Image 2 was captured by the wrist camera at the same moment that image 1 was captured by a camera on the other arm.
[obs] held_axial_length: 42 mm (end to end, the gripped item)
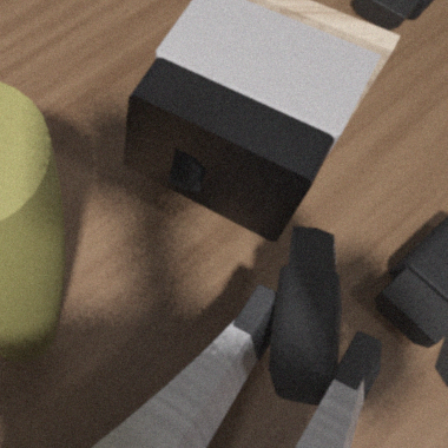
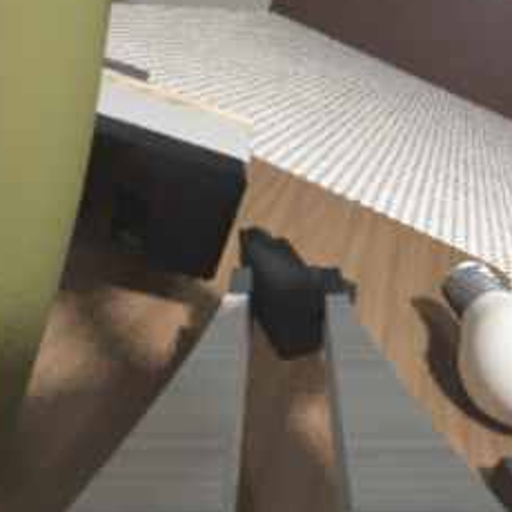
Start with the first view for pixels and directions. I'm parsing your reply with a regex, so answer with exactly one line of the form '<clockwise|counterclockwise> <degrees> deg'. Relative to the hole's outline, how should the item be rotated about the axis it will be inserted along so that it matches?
clockwise 21 deg
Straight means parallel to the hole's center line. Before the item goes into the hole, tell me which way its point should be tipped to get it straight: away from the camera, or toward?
Toward
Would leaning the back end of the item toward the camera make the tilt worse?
Yes
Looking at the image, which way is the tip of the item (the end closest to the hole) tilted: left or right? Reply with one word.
left
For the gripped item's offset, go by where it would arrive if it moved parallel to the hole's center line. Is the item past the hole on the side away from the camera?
No
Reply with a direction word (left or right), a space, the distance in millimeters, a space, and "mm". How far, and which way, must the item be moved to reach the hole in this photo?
left 43.7 mm
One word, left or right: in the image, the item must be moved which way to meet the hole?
left
